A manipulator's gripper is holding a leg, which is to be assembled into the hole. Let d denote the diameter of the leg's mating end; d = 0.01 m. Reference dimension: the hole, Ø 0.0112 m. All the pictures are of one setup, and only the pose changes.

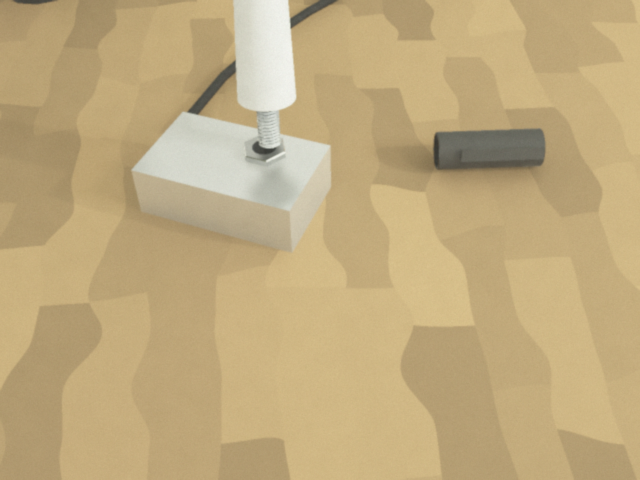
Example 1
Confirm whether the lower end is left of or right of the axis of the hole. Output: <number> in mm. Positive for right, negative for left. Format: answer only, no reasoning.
+2.6
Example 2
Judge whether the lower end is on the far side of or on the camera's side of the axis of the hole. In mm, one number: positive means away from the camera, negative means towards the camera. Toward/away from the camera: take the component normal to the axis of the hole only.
+0.5
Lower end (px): (269, 142)

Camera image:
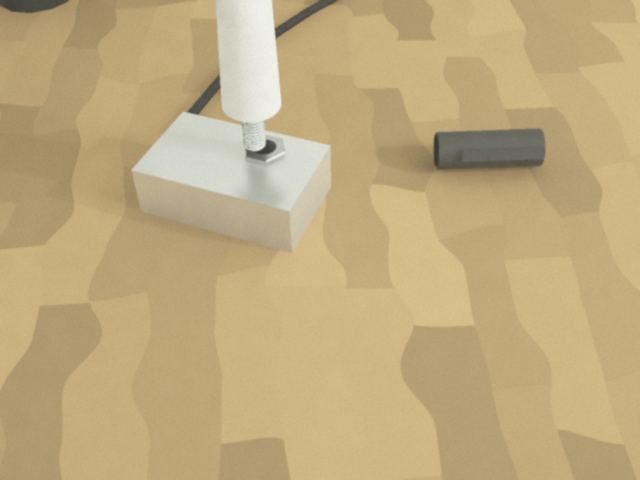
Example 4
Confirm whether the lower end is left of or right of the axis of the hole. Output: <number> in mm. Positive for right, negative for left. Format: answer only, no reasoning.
-4.2
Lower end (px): (254, 144)

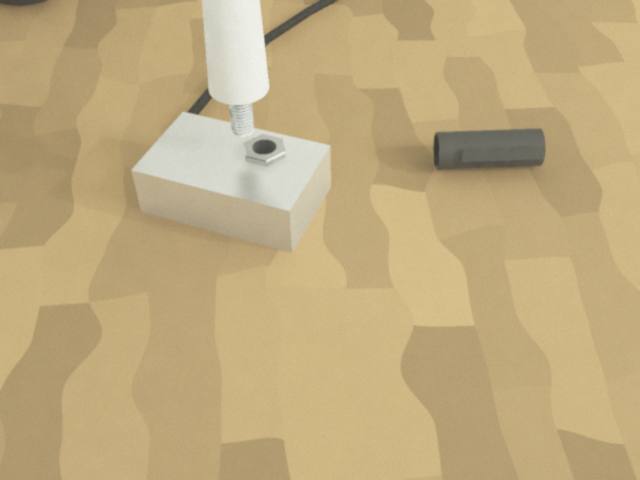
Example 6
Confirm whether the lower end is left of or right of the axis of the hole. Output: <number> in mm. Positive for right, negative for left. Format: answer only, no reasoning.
-8.6
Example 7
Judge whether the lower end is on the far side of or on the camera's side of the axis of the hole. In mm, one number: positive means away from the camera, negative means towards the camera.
-0.1
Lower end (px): (243, 130)

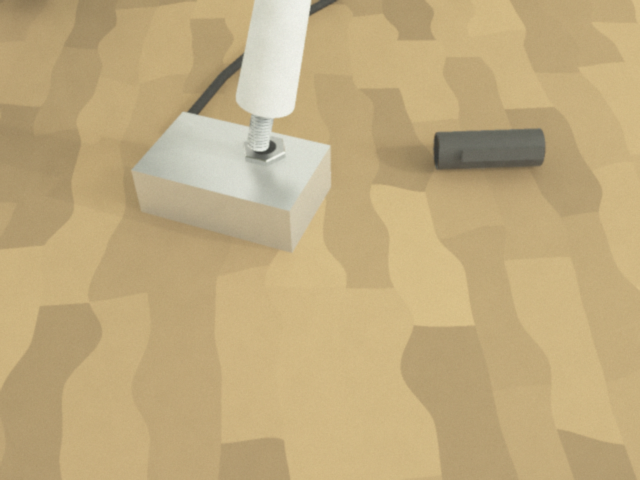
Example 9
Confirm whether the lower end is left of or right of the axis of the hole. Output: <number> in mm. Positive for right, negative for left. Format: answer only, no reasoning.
-2.9
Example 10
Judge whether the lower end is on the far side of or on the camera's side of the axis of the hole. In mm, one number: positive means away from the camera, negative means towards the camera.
-2.6
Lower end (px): (257, 145)

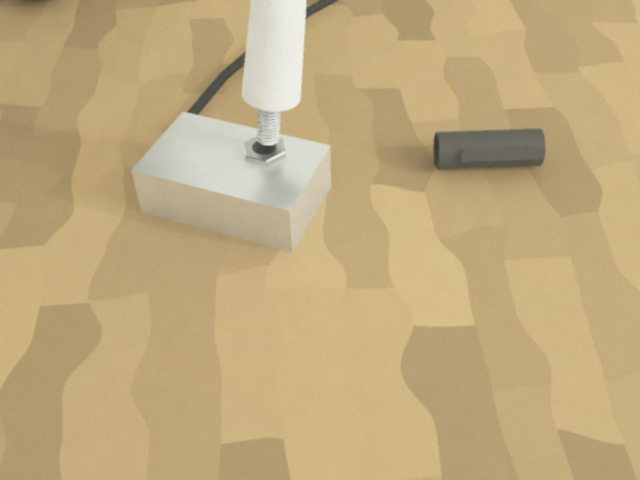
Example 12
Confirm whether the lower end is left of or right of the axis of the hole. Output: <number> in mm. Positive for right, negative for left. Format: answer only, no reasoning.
+1.8
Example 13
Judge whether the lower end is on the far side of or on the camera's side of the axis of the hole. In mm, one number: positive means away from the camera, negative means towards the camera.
+1.0
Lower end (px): (267, 139)

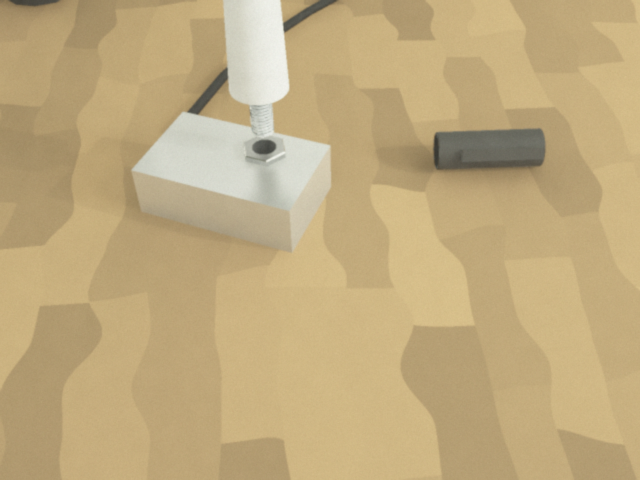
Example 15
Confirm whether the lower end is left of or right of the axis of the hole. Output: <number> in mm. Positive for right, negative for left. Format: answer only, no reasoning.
0.0
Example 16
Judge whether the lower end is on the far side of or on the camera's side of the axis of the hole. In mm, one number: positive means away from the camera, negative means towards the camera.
0.0
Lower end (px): (262, 131)

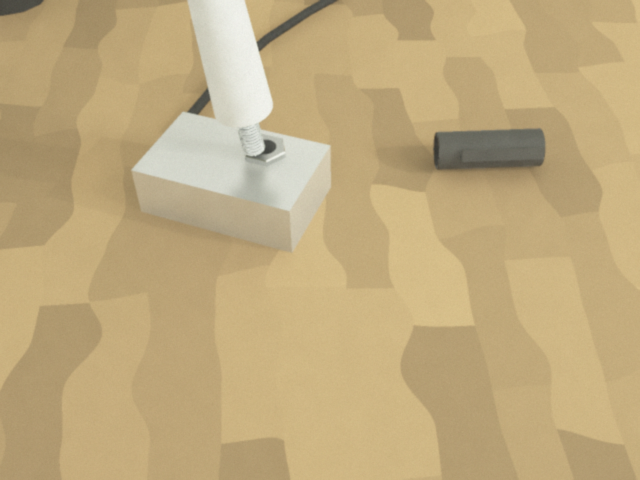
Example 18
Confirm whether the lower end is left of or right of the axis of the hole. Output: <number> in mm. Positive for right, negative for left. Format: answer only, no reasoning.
-4.6
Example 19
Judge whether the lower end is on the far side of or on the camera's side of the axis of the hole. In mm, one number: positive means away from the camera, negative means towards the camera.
-1.9
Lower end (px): (254, 149)
